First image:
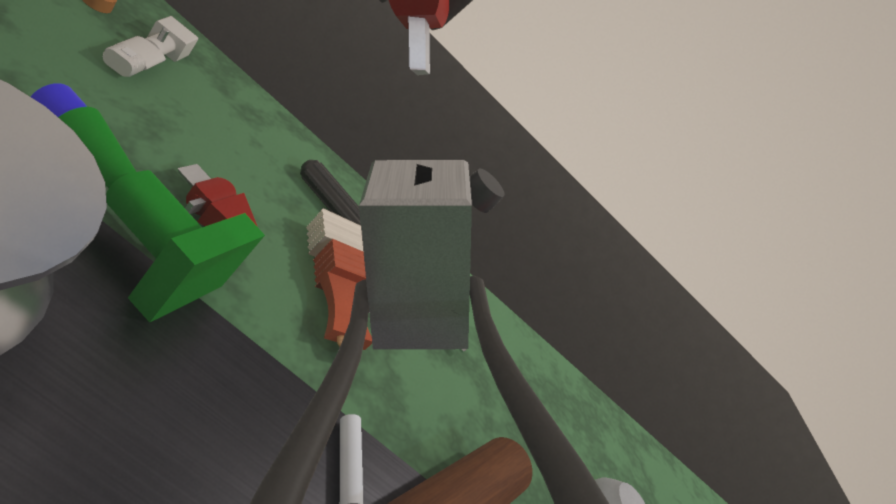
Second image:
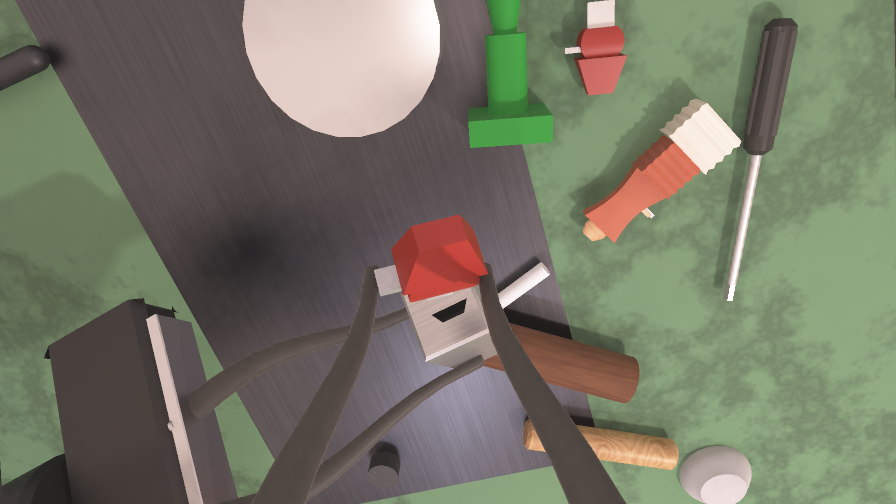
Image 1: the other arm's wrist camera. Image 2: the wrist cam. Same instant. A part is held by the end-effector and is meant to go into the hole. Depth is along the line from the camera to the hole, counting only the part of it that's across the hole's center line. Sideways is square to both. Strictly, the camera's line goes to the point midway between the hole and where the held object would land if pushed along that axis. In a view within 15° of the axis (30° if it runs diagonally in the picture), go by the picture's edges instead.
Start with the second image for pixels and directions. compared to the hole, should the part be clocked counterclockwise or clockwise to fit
counterclockwise
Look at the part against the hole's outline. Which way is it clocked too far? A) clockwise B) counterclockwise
A
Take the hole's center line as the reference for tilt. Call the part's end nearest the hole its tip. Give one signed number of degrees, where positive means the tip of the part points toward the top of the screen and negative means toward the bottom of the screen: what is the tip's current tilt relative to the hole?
-16.5
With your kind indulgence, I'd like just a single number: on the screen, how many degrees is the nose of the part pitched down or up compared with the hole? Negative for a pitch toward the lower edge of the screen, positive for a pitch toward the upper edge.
-16.5°
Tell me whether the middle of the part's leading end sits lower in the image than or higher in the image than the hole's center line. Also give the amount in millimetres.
higher, 3.4 mm
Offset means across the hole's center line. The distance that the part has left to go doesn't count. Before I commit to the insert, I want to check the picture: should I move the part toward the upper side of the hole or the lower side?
Move it toward the lower side in the picture.
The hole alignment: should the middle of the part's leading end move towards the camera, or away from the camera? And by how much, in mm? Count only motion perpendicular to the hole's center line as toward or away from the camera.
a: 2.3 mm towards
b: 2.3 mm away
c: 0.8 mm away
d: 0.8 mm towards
b
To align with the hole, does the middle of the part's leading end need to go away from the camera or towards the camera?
away
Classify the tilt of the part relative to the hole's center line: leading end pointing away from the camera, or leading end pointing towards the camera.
away
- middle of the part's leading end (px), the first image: (420, 72)
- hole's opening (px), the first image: (423, 174)
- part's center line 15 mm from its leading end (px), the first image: (419, 3)
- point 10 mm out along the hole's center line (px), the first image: (422, 135)
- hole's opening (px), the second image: (451, 312)
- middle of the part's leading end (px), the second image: (438, 292)
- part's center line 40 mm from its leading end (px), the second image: (439, 233)
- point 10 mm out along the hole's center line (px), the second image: (441, 307)
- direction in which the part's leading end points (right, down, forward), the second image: [-0.02, 0.40, 0.92]
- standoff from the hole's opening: 23.7 mm
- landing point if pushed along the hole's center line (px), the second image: (461, 306)
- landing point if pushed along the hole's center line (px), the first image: (423, 167)
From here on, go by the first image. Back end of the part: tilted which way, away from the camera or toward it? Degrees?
Away from the camera, 20.5°
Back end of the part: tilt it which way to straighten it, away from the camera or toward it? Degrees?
Toward the camera, 20.5°
